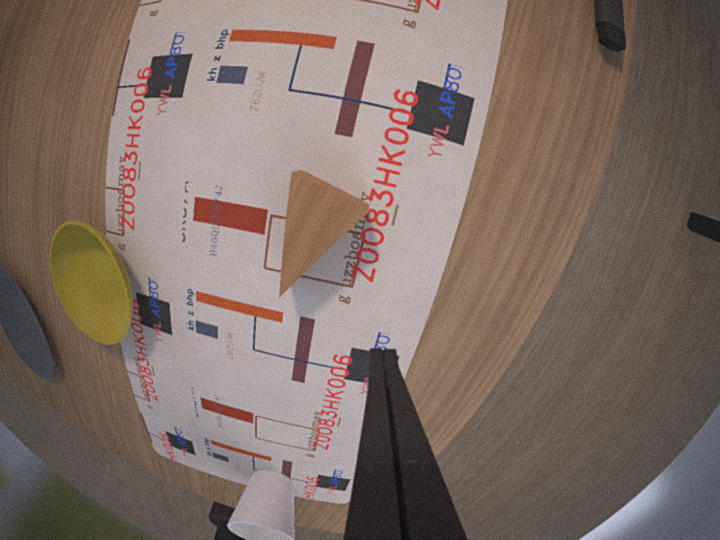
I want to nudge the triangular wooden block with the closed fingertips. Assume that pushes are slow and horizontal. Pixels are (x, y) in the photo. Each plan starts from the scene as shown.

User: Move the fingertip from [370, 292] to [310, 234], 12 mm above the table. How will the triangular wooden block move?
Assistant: It slides, and turns clockwise by about 25° (seen from above).

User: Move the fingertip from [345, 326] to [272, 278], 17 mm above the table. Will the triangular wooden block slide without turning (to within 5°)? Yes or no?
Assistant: No

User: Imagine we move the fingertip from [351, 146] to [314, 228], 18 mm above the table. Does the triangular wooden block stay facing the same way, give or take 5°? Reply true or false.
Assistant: true
